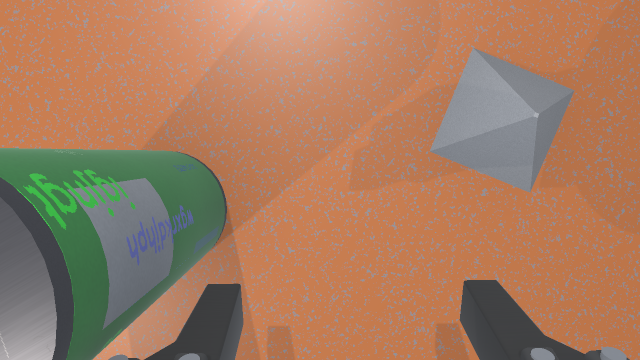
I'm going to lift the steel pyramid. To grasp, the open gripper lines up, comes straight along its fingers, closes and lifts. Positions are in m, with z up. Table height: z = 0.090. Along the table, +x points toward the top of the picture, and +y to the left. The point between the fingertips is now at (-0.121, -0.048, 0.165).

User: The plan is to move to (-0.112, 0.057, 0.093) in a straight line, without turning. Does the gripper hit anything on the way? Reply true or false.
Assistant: true
